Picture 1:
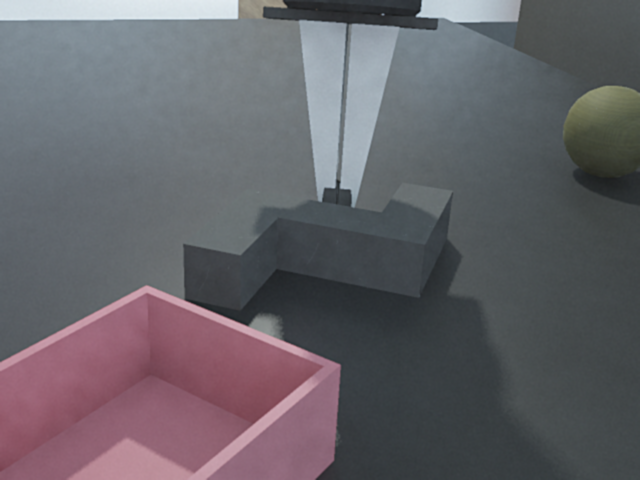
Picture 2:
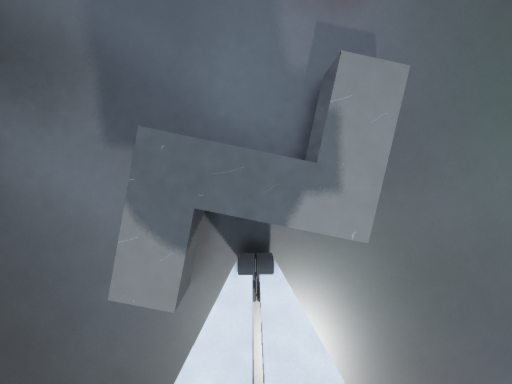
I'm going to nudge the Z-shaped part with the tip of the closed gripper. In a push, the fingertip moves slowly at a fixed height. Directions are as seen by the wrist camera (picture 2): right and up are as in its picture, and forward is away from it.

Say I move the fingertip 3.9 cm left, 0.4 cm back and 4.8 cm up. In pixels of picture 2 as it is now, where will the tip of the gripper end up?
[177, 168]

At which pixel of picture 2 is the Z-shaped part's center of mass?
[255, 184]

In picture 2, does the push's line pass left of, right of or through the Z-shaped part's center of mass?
Left of it

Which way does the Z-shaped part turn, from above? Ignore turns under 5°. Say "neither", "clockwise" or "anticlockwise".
clockwise
